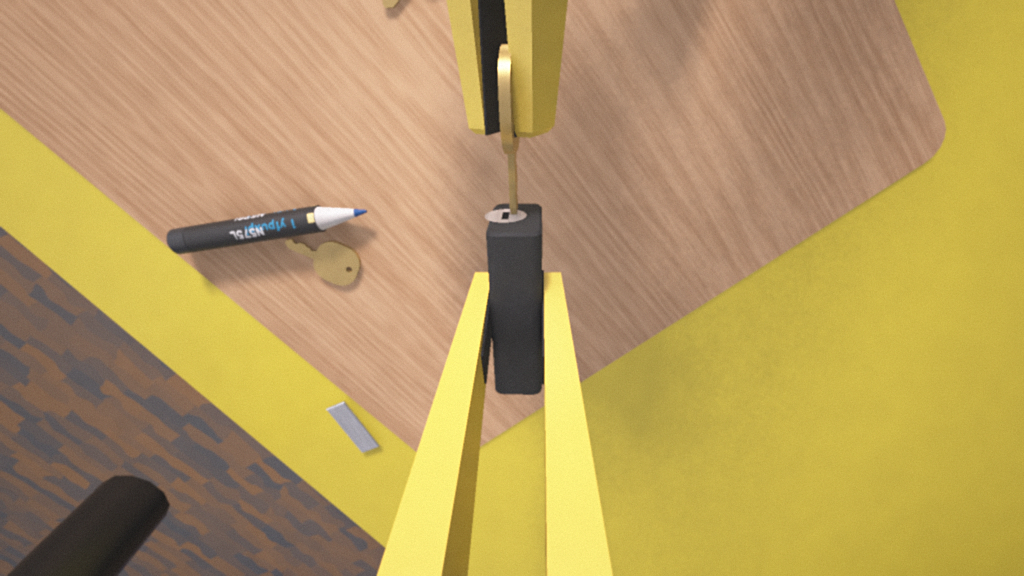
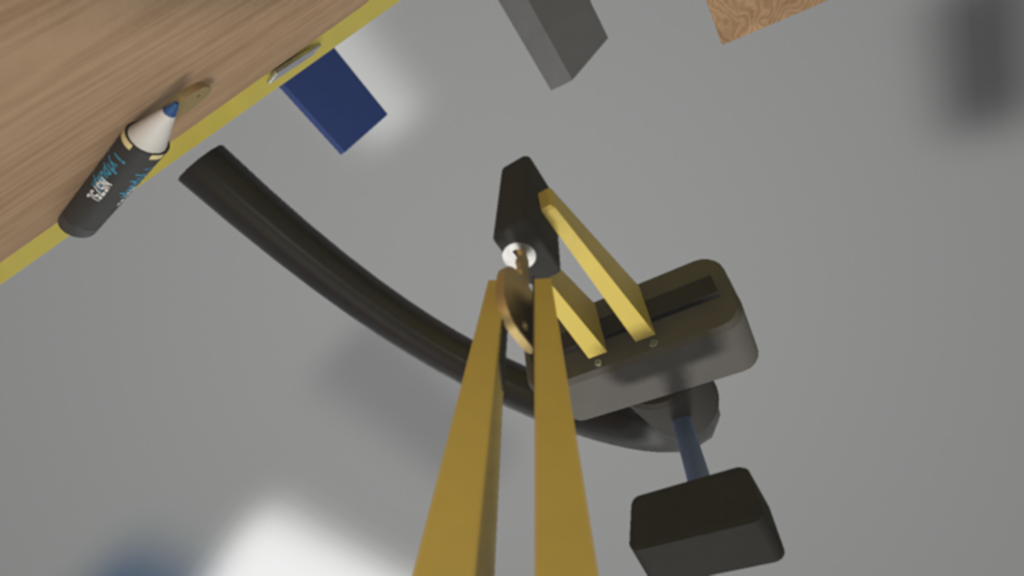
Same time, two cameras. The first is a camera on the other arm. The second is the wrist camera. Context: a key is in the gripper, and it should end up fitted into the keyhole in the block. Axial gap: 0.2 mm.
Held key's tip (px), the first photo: [514, 213]
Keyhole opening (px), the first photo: [505, 215]
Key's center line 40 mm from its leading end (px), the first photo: [509, 71]
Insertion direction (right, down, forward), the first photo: [0.03, 0.89, 0.46]
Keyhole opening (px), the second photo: [519, 256]
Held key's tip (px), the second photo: [522, 250]
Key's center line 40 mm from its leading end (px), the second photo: [520, 324]
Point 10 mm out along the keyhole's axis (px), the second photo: [518, 272]
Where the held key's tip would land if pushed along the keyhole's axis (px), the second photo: [522, 250]
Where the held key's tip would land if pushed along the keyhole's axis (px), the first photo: [514, 213]

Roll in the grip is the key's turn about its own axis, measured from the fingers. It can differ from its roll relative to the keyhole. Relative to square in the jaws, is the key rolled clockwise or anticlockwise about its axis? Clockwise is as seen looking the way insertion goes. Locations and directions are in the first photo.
Anticlockwise

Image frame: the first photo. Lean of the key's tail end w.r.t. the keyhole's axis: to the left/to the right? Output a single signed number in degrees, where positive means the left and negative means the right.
0

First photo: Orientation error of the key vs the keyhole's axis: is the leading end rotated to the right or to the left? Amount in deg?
0°

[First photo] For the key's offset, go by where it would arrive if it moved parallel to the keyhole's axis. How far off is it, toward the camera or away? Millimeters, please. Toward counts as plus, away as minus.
-2 mm

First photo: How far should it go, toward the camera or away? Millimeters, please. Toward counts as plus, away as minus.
+2 mm

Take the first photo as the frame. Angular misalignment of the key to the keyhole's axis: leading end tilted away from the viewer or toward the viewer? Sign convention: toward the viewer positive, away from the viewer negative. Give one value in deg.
-1

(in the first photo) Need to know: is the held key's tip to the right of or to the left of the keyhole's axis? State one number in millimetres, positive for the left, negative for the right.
-3

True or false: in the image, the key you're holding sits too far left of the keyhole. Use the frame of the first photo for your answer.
False
